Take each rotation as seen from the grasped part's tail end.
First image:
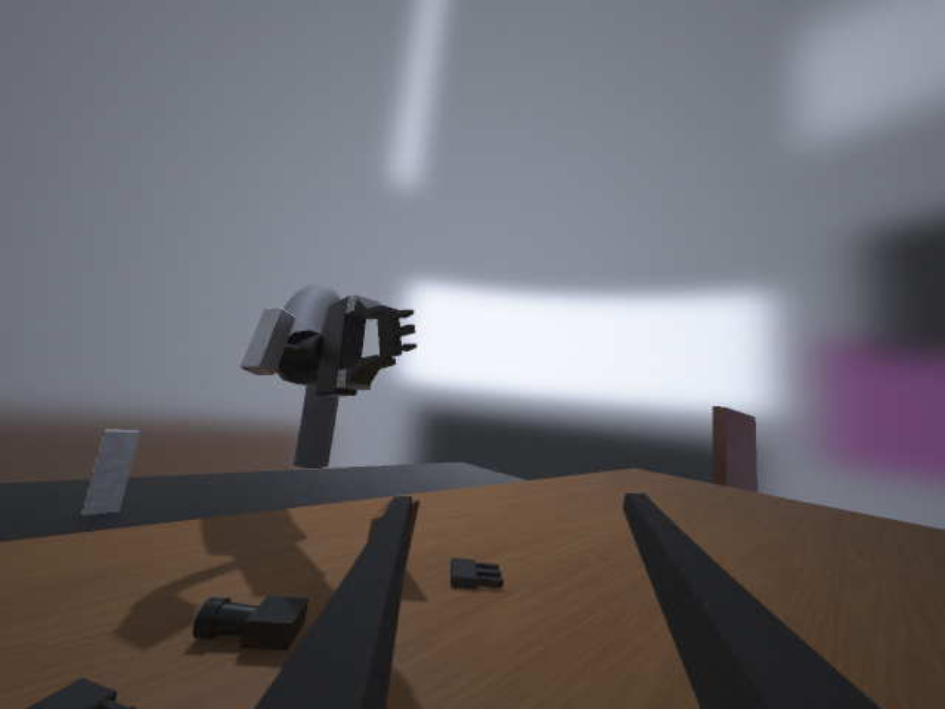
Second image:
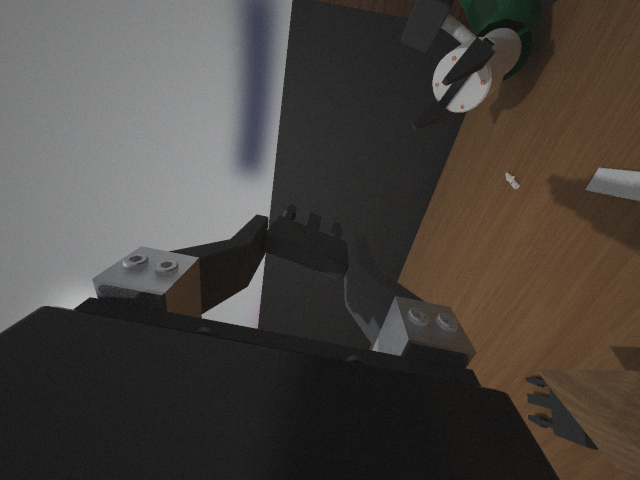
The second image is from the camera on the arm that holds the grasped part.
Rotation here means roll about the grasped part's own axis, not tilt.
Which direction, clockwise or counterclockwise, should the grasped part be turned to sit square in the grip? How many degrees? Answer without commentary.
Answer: 11 deg counterclockwise
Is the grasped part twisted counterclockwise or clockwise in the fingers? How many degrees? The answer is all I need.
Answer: 11 deg clockwise
